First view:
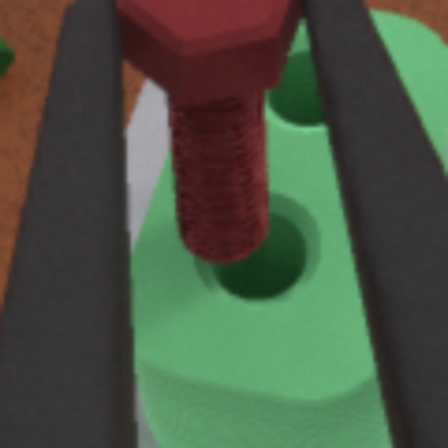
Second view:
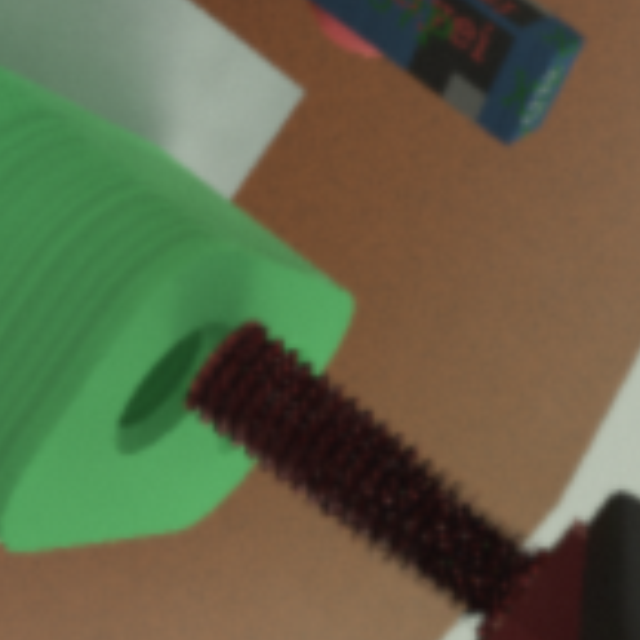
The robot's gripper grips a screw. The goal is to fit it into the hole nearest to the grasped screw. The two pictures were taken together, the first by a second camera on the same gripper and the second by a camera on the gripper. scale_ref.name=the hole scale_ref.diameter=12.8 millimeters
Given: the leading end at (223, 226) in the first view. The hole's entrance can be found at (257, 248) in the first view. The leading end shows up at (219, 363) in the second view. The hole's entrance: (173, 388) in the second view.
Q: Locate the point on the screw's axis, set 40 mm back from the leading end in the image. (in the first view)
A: (211, 23)
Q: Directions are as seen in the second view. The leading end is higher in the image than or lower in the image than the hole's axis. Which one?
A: Higher
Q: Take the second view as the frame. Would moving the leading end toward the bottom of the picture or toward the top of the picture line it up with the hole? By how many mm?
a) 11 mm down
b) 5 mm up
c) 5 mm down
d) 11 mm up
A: c
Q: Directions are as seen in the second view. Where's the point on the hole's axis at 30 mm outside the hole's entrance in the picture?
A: (405, 574)
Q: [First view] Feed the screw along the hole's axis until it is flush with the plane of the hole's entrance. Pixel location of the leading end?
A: (224, 234)
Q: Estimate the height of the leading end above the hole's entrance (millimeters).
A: 2 mm
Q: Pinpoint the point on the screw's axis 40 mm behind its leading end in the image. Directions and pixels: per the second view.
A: (535, 610)
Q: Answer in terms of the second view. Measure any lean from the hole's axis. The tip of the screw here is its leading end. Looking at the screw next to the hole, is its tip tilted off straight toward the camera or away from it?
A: Its tip is tilted off toward the camera.
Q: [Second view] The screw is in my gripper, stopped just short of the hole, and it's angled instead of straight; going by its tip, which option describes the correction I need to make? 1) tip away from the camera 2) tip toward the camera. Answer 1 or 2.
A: 1
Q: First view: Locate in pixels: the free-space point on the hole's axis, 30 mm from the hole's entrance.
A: (241, 123)
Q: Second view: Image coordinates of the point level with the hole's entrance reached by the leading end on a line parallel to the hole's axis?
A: (204, 351)
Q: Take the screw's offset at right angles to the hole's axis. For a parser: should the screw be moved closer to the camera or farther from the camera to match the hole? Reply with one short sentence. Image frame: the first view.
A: It should be moved closer to the camera.
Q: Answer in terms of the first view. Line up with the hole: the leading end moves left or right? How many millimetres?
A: Right, 4 mm
